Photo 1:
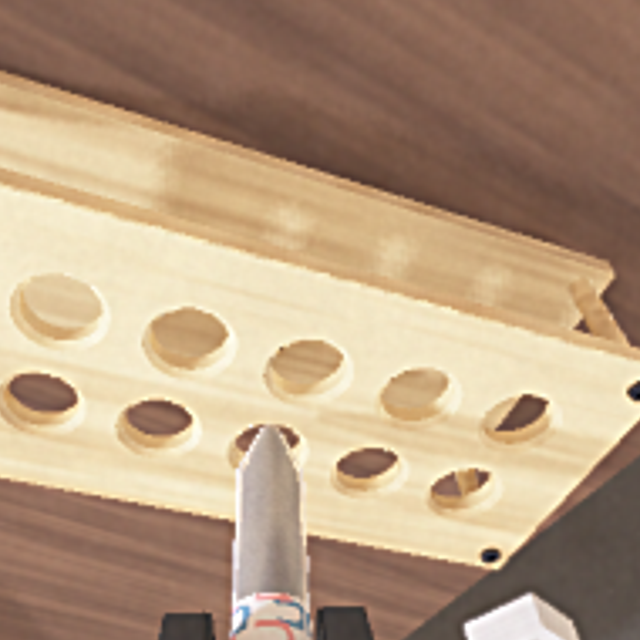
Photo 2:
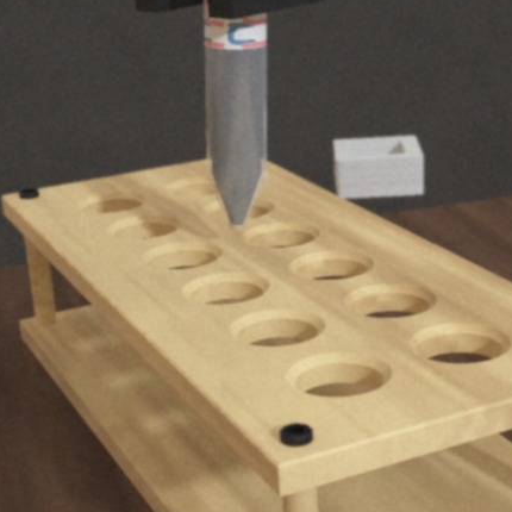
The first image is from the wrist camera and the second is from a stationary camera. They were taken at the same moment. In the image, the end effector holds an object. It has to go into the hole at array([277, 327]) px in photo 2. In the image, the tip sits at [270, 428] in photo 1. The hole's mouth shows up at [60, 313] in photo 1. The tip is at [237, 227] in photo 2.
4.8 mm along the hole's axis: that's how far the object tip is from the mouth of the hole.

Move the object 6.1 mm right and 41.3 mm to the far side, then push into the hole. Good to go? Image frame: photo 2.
Not yet. That move goes the wrong way. Swing the object's back end 3.4 degrees left, pivoting on its tip. Move the object 6.1 mm right and 41.3 mm to the near side. Then guide it straight in.

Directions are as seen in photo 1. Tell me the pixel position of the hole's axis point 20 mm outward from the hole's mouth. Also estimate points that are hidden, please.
[37, 397]

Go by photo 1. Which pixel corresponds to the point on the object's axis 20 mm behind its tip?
[270, 520]

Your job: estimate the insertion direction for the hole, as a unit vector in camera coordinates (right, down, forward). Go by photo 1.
[-0.04, -0.66, 0.75]

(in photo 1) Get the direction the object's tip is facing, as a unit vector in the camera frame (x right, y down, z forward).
[0.00, -0.70, 0.71]

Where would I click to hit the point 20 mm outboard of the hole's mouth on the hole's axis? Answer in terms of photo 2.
[270, 214]

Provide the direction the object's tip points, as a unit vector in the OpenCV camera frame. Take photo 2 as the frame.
[0.00, 0.93, 0.36]

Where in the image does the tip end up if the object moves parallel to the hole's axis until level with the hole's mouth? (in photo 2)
[238, 250]

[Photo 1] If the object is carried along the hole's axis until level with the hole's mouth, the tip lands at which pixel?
[269, 410]
